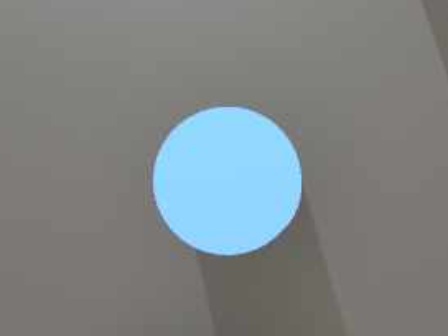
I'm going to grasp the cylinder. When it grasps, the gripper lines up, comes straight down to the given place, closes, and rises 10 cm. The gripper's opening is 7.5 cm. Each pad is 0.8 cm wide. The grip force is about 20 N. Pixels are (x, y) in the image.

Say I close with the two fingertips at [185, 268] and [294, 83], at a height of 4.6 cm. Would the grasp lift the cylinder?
Yes.
